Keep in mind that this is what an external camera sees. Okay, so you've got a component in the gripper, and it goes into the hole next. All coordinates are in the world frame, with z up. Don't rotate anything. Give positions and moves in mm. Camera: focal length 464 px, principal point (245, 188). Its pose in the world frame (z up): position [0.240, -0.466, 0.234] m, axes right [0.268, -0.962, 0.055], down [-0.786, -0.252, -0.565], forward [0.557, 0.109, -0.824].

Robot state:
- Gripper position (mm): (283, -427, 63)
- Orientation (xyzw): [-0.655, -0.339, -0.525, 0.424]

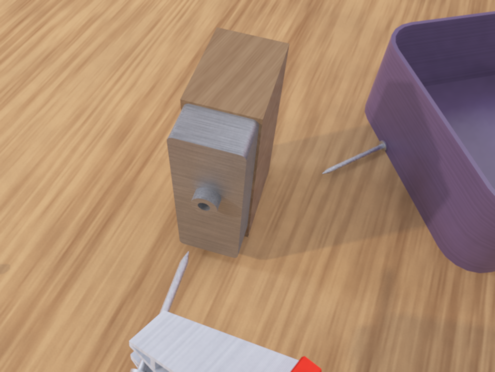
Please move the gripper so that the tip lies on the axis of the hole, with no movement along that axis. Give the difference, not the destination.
(0, 1, -1)
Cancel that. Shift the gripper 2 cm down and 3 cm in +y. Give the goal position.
(283, -397, 43)
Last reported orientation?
[-0.655, -0.339, -0.525, 0.424]
